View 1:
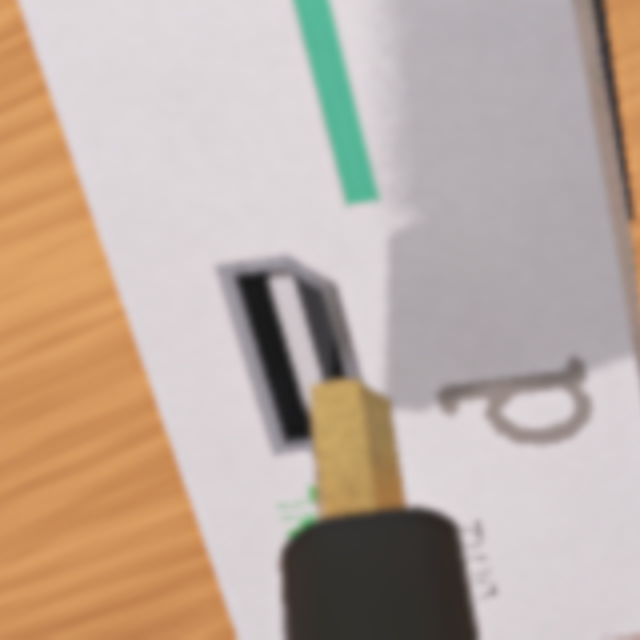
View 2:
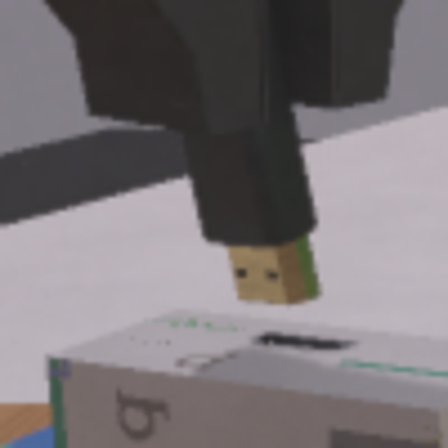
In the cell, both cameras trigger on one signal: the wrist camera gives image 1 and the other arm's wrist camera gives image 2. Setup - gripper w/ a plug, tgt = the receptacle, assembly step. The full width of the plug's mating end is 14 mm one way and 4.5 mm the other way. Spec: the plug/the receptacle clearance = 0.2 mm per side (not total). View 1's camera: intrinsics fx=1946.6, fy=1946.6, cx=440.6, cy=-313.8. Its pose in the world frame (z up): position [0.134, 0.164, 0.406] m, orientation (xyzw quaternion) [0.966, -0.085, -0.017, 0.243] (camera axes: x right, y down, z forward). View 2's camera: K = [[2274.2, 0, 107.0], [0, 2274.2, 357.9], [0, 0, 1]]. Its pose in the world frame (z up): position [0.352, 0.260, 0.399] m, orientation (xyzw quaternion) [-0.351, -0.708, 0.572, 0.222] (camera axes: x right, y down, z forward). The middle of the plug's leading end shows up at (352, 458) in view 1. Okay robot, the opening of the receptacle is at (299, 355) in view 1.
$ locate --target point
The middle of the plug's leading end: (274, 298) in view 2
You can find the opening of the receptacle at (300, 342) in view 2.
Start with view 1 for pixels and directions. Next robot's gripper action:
Swing the plug's back end 8° left and 2° to the near side, pivoting on its tip. Roll it 10° counterclockwise, as seen from its back end. Move the plug 0.0034 m left and 0.0006 m to the near side. Then guide it straight in.
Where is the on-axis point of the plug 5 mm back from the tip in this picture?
(362, 535)
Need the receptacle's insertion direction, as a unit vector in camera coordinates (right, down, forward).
[-0.01, -0.47, 0.88]
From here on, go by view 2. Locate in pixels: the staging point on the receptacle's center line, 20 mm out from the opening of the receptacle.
(290, 199)
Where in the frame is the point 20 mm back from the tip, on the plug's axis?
(243, 157)
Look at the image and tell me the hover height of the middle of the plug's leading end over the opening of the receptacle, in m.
0.0069 m
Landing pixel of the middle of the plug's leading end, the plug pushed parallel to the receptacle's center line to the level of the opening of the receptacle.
(278, 347)
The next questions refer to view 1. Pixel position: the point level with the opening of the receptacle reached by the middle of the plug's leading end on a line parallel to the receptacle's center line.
(355, 364)
